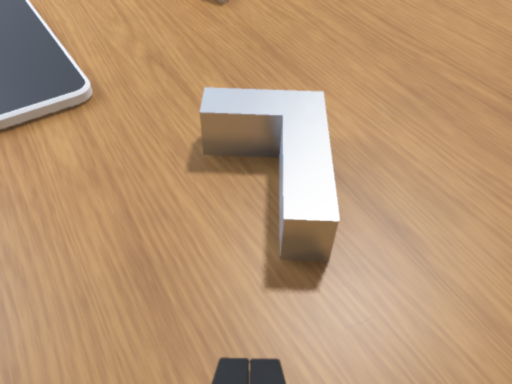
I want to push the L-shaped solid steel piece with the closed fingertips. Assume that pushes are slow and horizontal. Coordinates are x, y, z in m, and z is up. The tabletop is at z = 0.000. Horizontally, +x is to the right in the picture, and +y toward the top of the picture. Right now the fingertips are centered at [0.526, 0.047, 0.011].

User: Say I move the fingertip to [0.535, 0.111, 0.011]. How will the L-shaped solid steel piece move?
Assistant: It slides along with almost no turn.

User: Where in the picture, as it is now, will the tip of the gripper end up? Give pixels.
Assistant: [272, 215]

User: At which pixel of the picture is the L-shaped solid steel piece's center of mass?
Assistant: [282, 152]
